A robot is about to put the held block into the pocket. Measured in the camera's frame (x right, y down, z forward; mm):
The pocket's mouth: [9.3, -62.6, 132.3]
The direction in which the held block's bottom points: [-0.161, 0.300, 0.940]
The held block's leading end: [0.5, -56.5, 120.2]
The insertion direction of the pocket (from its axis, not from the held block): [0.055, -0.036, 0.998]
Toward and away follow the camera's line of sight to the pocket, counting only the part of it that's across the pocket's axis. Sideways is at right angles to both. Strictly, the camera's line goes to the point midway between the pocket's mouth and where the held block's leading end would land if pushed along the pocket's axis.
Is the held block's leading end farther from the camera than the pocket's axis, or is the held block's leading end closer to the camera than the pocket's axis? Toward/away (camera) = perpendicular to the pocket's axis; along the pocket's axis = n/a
Closer
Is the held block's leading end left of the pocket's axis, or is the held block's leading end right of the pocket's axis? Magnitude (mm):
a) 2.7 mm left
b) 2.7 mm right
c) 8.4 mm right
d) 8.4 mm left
d
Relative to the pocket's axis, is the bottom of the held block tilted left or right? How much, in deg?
13.0° left
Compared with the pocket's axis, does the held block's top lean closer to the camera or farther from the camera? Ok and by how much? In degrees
19.5° farther
